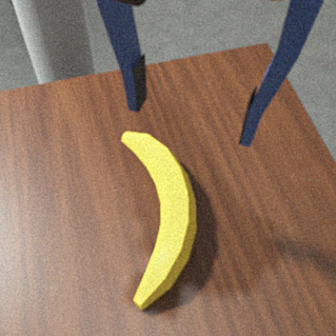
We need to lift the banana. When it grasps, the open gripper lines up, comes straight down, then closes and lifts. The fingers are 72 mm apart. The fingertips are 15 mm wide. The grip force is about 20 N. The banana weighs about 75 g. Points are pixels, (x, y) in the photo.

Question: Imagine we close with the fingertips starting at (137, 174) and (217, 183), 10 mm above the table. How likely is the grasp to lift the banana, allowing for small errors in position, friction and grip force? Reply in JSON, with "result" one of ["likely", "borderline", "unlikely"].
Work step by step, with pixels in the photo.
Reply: Way in: clear.
The fingers overlap it by 16 mm from their tips.
Width at the pads: 37 mm
Once gripped, the pads press on it about 5° from head-on.
Weight: about 75 g
Center of mass: (166, 204), 28 mm horizontally from the middle of where it's gripped
The pads can hold that.
Answer: {"result": "likely"}
